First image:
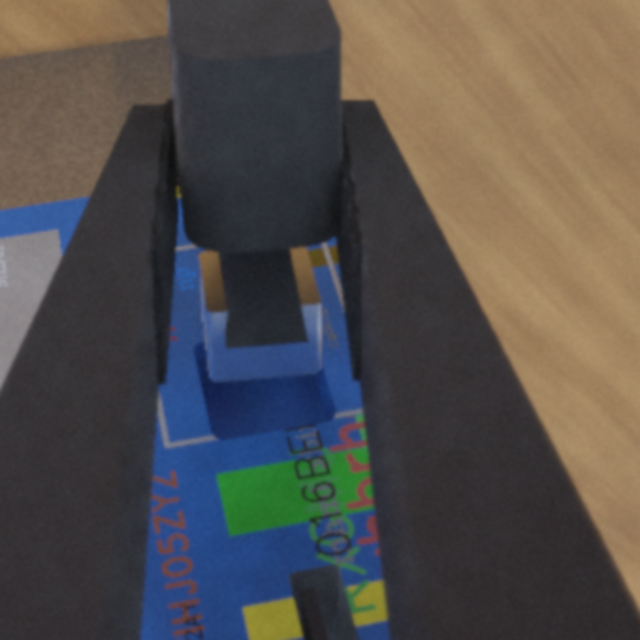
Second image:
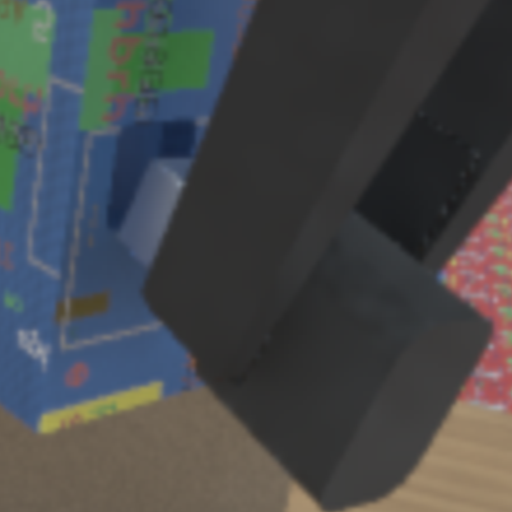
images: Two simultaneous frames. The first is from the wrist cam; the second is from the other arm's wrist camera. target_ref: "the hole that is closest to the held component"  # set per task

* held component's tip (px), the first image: (260, 346)
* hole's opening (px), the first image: (263, 380)
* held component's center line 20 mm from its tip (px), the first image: (255, 184)
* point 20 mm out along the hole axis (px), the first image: (260, 252)
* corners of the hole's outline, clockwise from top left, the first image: (191, 343), (309, 323), (339, 419), (213, 442)
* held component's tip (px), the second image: (168, 196)
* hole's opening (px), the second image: (152, 173)
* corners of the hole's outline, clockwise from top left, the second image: (119, 125), (198, 117), (183, 218), (104, 231)
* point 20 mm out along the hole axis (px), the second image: (274, 228)
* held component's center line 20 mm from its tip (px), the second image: (276, 296)
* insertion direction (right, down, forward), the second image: [-0.61, -0.26, 0.75]
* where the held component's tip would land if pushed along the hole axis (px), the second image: (149, 187)
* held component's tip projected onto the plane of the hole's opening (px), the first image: (260, 367)
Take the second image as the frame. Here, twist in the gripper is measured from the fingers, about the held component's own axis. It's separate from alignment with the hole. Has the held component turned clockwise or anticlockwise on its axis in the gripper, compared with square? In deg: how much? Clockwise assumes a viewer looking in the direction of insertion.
6° anticlockwise
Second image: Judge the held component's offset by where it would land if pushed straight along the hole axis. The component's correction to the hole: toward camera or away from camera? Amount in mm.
Toward camera, 0.7 mm.
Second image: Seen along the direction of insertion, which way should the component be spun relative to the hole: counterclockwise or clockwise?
It should be spun counterclockwise.
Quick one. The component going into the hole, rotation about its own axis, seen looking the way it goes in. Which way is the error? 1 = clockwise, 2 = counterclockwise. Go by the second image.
1
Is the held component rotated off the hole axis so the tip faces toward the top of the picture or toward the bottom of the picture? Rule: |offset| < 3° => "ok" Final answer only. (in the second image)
up
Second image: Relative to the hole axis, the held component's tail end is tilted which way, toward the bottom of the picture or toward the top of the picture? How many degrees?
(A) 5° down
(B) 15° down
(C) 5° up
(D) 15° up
B
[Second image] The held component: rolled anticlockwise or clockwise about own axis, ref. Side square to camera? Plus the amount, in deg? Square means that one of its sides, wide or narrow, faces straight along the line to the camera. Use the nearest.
30° anticlockwise
